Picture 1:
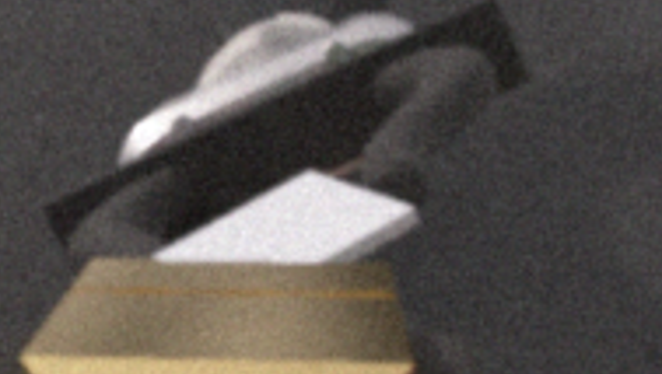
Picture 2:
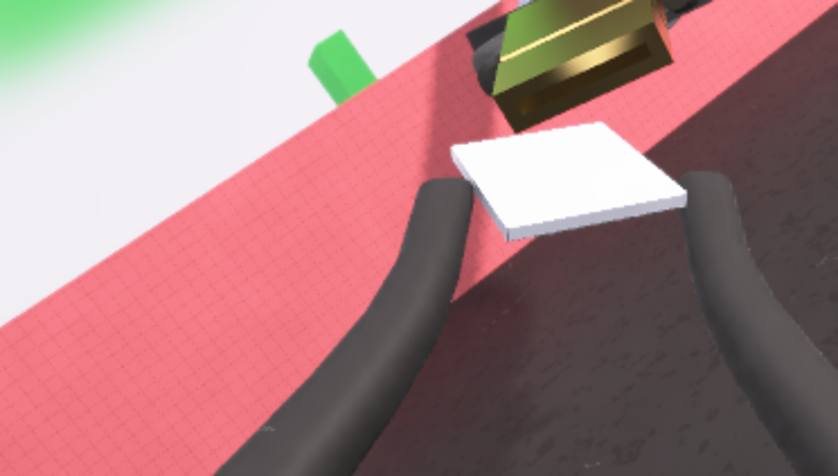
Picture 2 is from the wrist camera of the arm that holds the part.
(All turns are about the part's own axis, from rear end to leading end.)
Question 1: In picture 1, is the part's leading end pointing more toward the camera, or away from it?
Toward
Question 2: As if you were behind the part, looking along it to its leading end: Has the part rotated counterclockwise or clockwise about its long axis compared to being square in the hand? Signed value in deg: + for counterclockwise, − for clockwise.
2
